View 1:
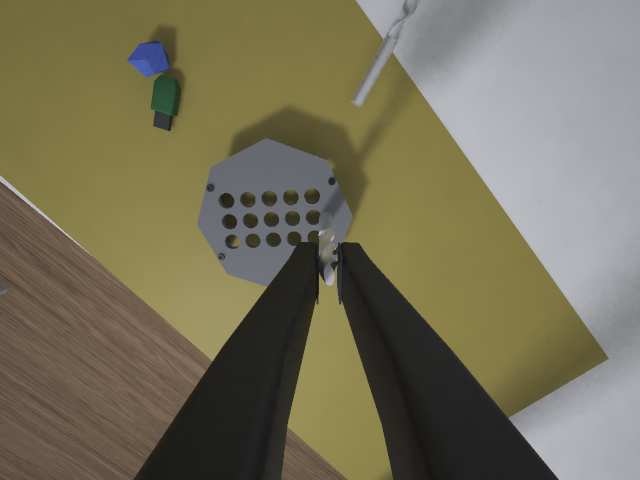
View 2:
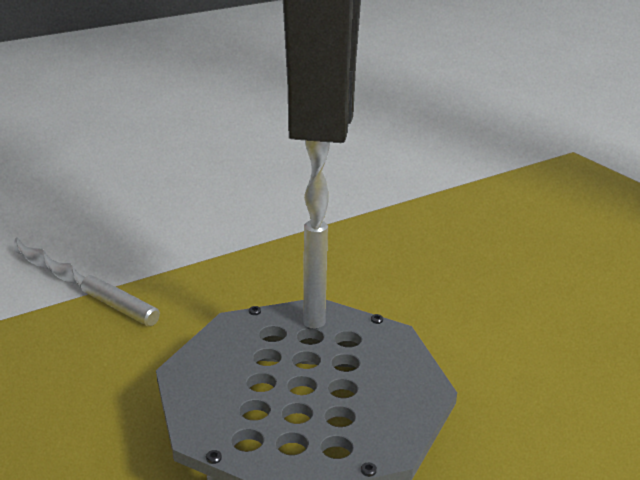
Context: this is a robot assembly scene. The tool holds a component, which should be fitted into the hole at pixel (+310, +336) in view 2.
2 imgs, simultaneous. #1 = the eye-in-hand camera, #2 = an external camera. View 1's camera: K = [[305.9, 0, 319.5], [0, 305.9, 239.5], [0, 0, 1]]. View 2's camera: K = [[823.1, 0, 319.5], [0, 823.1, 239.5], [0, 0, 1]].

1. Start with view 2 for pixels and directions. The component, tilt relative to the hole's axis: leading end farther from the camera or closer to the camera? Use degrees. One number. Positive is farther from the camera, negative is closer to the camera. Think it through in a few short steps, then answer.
Leading end at (314, 323)
50 mm back along its center line: (315, 225)
If it were straight, that would be at (315, 225)
The difference has a component of 0.0 px closer to the camera
At about 1.16 px/mm, that's 0.0 / 1.16 = 0.0 mm
Its tail end leans asin(0.0 / 50) = 0° that way
So: 0
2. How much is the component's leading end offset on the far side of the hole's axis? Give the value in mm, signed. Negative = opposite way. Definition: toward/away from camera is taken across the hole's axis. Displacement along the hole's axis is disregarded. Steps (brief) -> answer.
View 2: leading end at (314, 323), hole at (310, 336)
View 1: leading end at (325, 217), hole at (313, 217)
Let g be the gap along the axis, d the offset away from view 2's camera, and s the offset to the right in view 2
s ≈ 1.6 mm
In view 2 it looks 5.6 mm out along the axis: 0.8 g + 0.6 d = 5.6
In view 1 it looks 9.3 mm across the axis (right is positive): 0.97 d + 0.26 s = 9.3
Solving: g = 0.1 mm, d = 9.2 mm
So: +9.2
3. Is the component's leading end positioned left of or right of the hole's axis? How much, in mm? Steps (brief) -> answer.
Leading end at (314, 323), hole at (310, 336)
Gap along the axis ≈ 0.2 mm
Pushed straight in, it lands at (314, 323)
Its miss has a component of 3.7 px right
Scale that way ≈ 2.26 px/mm
Offset = 3.7 / 2.26 = 1.6 mm
So: Right, 1.6 mm
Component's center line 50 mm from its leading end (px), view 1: (326, 235)
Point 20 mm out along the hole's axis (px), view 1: (312, 223)
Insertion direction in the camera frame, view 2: [-0.02, 0.87, 0.50]
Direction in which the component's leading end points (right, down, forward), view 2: [-0.02, 0.87, 0.50]
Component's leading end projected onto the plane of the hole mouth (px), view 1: (325, 217)
